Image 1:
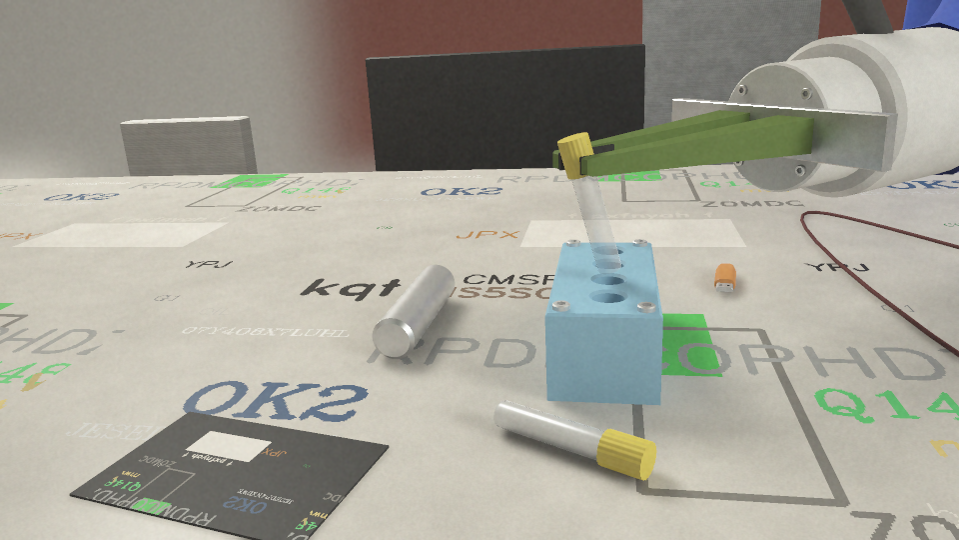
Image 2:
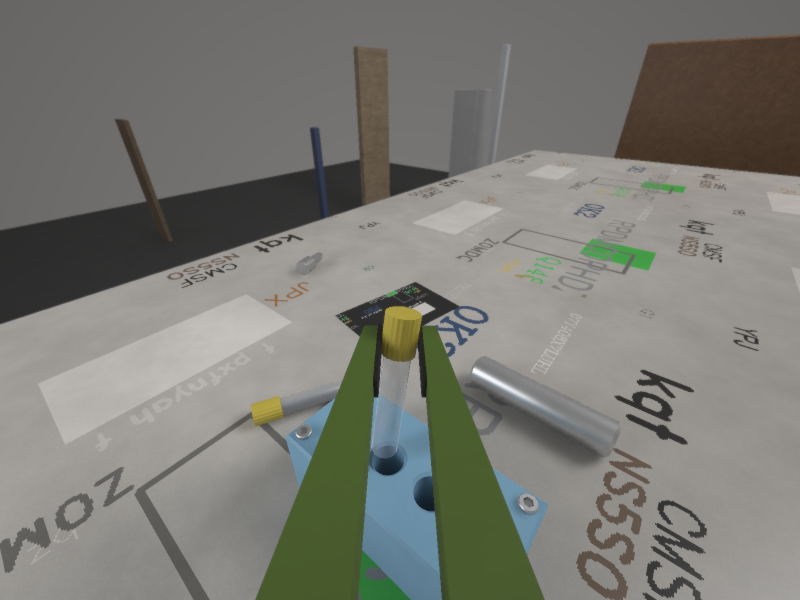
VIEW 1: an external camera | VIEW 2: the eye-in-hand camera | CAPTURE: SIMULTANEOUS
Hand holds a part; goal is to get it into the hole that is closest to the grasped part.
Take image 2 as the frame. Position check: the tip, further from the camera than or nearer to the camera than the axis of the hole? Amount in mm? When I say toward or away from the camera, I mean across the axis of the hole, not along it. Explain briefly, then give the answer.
Image 2: tip at (383, 449), hole at (388, 458)
Image 1: tip at (610, 269), hole at (608, 278)
Let g be the gap along the axis, d the offset away from image 2's camera, and s the offset to the right in image 2
s ≈ -1.5 mm
In image 2 it looks 2.9 mm out along the axis: 0.55 g + 0.83 d + 0.01 s = 2.9
In image 1 it looks 3.7 mm out along the axis: 0.94 g - 0.22 d + 0.24 s = 3.7
Solving: g = 4.5 mm, d = 0.6 mm
=> Further, 0.6 mm
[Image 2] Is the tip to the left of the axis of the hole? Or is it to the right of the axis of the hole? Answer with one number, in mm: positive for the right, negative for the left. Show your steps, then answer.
Tip at (383, 449), hole at (388, 458)
Gap along the axis ≈ 4.4 mm
Pushed straight in, it lands at (384, 456)
Its miss has a component of 3.8 px to the left
Scale that way ≈ 2.63 px/mm
Offset = 3.8 / 2.63 = 1.4 mm
=> -1.4
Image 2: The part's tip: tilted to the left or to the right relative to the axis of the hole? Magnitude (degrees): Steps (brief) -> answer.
Tip at (383, 449)
50 mm back along its center line: (401, 327)
If it were straight, that would be at (379, 345)
The difference has a component of 23.2 px to the right
At about 3.19 px/mm, that's 23.2 / 3.19 = 7.3 mm
Its upper end leans asin(7.3 / 50) = 8° that way, so its tip points to the left
=> Left, 8°
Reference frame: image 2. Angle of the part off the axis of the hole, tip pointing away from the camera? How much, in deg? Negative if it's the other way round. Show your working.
If it were straight, the part would be seen about 35° from end-on
It's seen about 48° from end-on
Its upper end leans 48 - 35 = 13° further from the camera, so its tip points nearer to the camera
=> -13
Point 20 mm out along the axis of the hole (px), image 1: (609, 231)
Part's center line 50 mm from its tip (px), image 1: (576, 150)
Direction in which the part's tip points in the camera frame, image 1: [0.31, 0.90, 0.29]
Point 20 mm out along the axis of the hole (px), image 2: (387, 423)
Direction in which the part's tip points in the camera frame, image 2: [-0.13, 0.94, 0.32]
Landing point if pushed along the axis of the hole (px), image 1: (610, 280)
